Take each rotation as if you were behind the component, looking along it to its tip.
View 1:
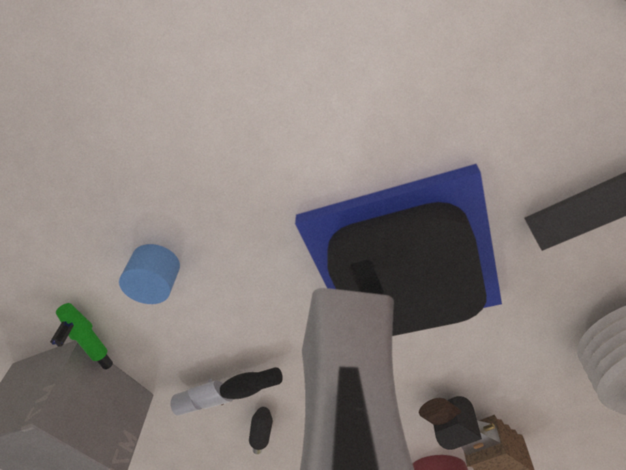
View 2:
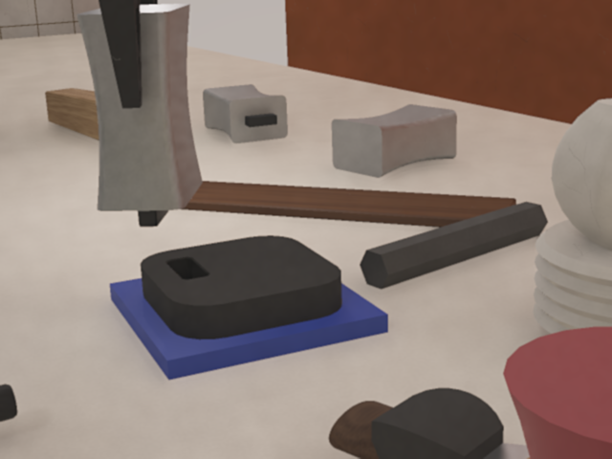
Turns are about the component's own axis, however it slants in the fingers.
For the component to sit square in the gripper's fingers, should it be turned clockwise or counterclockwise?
counterclockwise
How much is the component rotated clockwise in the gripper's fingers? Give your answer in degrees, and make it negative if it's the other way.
6.8
